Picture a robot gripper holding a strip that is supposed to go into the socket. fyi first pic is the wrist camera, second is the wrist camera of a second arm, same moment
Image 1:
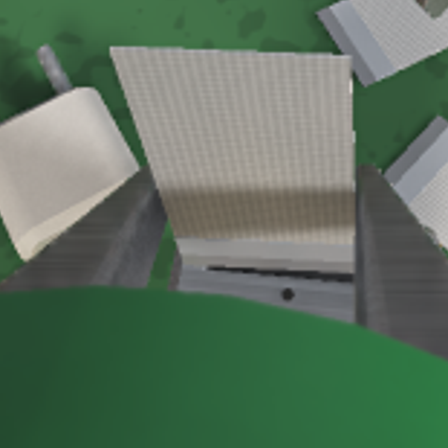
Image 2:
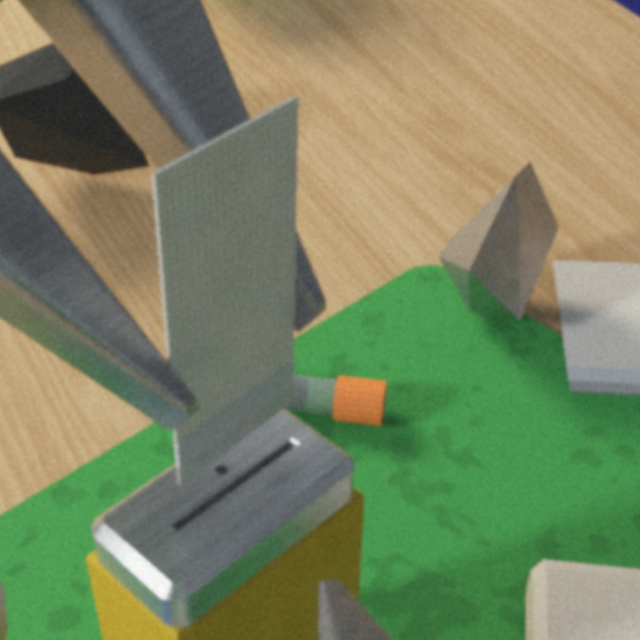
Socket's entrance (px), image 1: (291, 272)
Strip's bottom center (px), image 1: (270, 266)
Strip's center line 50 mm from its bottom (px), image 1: (238, 96)
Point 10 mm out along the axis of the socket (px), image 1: (287, 247)
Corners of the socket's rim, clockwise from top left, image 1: (207, 259), (376, 275), (375, 284), (206, 268)
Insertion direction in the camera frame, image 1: [0.00, 0.59, 0.80]
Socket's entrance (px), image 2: (236, 482)
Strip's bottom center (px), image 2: (237, 440)
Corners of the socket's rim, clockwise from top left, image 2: (171, 524), (290, 439), (296, 443), (177, 529)
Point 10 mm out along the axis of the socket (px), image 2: (233, 442)
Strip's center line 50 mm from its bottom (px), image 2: (230, 191)
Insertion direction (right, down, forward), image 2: [0.02, 0.72, 0.69]
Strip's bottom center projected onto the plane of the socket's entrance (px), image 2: (239, 468)
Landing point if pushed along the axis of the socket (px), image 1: (273, 283)
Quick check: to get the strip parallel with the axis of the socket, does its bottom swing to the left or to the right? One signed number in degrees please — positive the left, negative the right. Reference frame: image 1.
0
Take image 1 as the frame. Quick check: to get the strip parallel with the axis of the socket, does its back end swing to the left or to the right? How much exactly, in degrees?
0°
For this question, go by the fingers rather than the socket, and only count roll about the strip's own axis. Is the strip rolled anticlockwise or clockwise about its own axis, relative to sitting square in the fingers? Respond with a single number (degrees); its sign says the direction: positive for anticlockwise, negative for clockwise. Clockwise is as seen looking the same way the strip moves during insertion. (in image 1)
-3
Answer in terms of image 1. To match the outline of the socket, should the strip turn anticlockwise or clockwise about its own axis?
Clockwise
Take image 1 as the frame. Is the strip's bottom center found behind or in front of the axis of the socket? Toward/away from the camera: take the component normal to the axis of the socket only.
In front
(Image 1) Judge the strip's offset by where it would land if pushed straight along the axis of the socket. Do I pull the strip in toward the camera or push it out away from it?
Push it out away from the camera, 1 mm.
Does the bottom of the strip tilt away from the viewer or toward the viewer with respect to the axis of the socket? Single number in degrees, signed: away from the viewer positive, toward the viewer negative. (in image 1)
-1
